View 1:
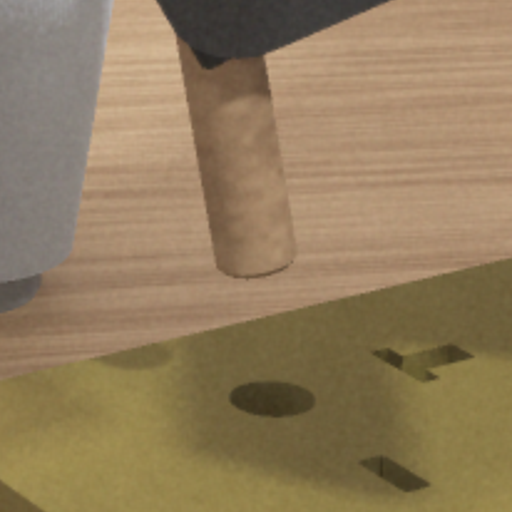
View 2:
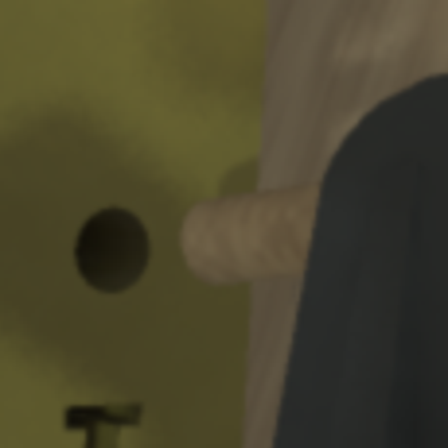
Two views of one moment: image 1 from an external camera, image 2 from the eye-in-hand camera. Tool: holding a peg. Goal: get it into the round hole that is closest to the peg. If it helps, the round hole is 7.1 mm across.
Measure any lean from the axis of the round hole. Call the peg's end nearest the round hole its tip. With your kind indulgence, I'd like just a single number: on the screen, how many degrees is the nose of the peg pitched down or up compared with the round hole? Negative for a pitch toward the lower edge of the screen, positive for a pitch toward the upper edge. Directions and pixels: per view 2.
-9°

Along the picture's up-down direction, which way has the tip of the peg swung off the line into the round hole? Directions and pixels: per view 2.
Downward

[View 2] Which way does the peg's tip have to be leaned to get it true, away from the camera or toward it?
Away

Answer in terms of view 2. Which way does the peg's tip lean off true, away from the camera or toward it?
Toward

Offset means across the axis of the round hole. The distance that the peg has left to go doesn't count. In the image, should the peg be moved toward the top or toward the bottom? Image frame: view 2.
Bottom

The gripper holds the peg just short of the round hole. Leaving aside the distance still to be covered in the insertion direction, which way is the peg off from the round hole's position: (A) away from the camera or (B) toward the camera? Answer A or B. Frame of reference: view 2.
A
